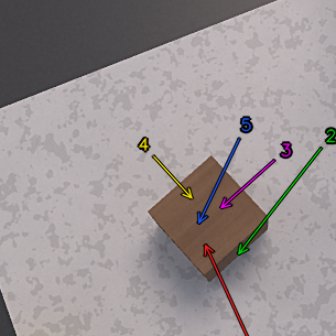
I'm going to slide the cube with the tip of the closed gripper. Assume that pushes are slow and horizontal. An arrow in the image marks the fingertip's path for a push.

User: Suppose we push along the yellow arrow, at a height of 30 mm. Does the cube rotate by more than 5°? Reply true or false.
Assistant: false
